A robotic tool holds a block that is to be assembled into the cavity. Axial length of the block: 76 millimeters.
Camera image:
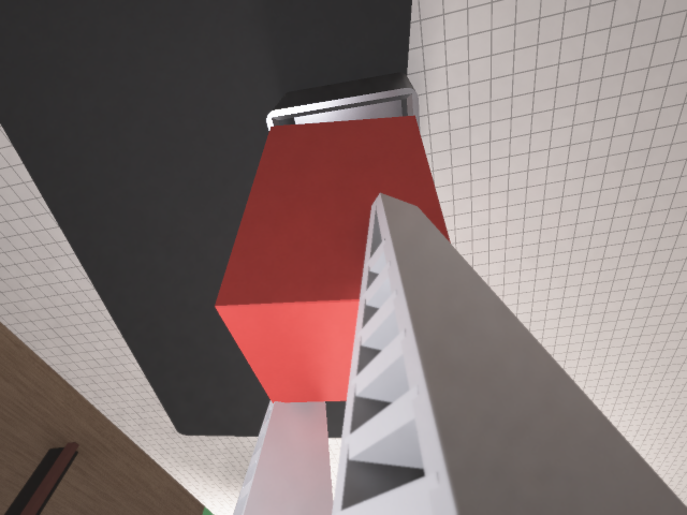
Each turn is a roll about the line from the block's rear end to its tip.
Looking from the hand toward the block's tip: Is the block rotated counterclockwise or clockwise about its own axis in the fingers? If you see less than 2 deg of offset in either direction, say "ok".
Counterclockwise
